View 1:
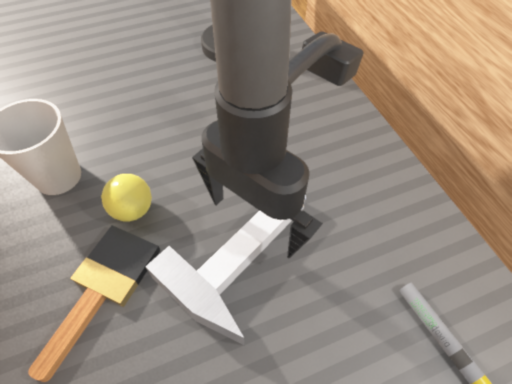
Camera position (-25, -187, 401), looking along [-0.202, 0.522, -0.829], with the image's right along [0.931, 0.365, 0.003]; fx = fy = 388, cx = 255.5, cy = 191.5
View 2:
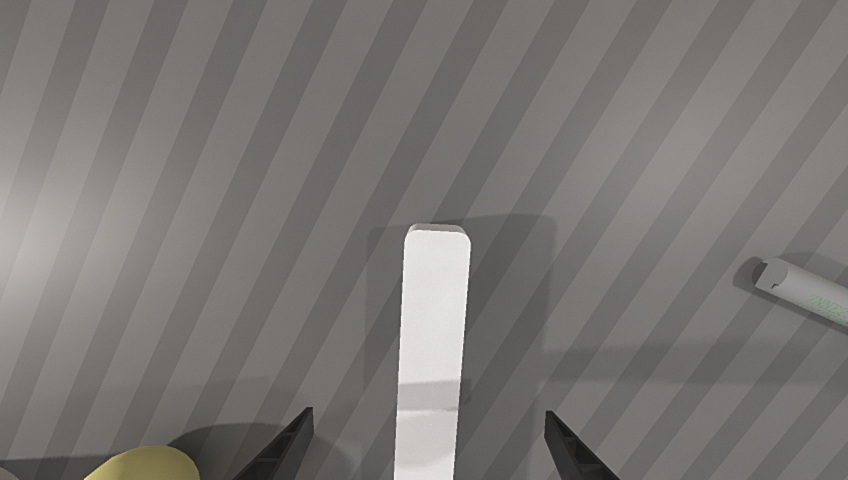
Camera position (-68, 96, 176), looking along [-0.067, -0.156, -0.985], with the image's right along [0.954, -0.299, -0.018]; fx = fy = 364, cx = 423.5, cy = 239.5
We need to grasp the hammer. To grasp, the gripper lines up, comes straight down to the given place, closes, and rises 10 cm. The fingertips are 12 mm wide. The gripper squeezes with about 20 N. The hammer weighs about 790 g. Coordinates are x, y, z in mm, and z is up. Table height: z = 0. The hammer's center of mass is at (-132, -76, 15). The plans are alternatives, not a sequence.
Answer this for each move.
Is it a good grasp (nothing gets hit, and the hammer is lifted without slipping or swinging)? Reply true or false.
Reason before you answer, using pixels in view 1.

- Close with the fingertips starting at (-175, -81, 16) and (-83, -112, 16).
Open fingertips: (157, 276) and (226, 338)
Their height above the table: 16 mm
Way in: a finger hits the hammer at (157, 265).
Answer: false

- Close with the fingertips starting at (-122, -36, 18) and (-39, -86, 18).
Open fingertips: (221, 256) and (279, 329)
Their height above the table: 18 mm
Way in: a finger hits the hammer at (225, 250).
Answer: false
